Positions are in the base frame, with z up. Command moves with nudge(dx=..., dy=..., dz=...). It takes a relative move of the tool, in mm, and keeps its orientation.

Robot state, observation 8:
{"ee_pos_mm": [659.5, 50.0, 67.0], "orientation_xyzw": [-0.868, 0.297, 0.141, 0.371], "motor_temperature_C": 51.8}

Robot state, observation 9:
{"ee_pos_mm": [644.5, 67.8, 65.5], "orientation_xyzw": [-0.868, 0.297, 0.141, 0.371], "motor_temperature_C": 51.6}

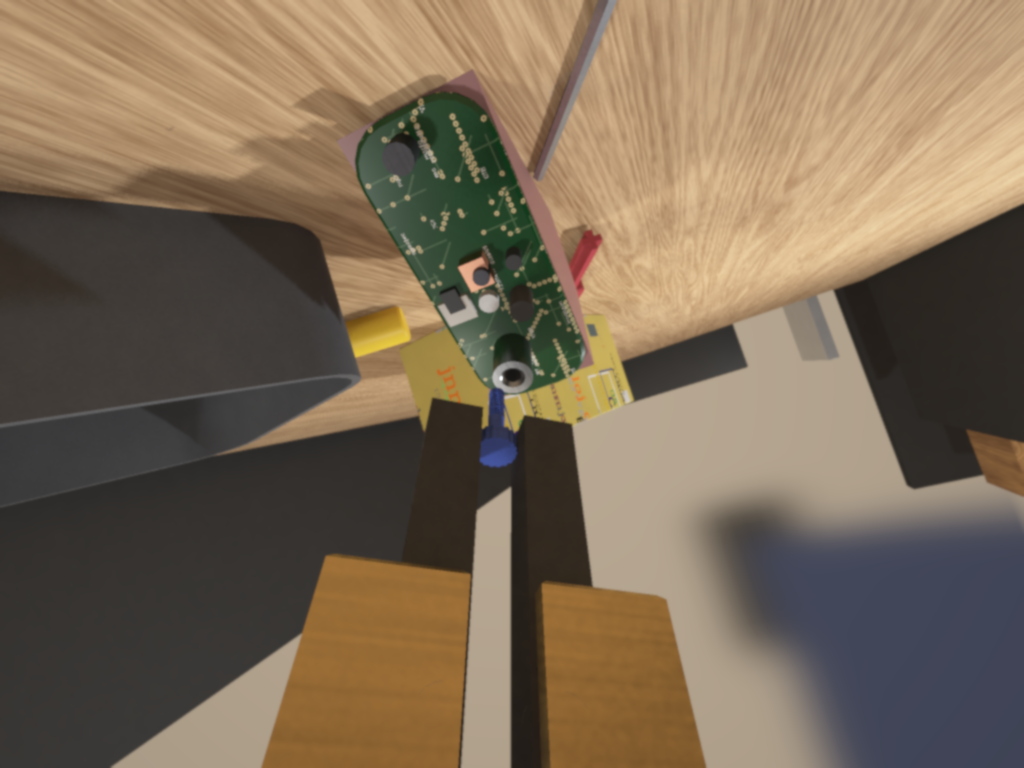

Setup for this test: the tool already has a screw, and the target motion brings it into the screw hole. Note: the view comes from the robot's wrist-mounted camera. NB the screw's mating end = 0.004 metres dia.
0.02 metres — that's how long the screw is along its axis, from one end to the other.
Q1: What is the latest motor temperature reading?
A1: 51.6 C
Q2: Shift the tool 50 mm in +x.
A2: nudge(dx=50.0, dy=0.0, dz=0.0)
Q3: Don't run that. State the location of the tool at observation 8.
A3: [659.5, 50.0, 67.0]
